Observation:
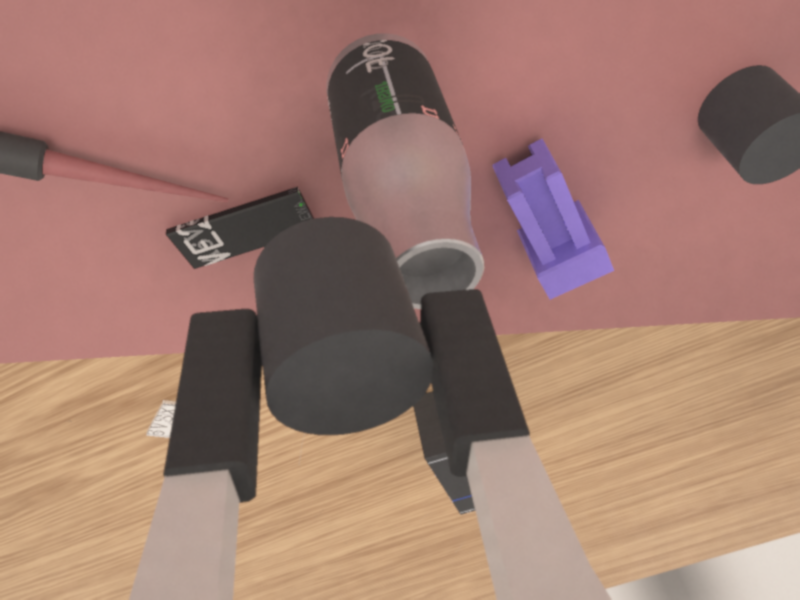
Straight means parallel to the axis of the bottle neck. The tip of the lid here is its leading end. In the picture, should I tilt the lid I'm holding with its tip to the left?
No

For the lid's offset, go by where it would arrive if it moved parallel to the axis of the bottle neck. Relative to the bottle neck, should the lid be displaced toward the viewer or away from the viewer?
Away from the viewer

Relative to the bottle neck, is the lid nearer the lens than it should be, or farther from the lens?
Nearer

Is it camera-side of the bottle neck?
Yes.

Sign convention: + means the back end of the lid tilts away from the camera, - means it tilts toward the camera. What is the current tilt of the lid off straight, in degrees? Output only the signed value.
-4

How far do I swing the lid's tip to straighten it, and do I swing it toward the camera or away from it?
4°, toward the camera

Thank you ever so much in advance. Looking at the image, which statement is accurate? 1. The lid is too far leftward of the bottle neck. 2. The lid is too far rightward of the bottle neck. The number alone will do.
1
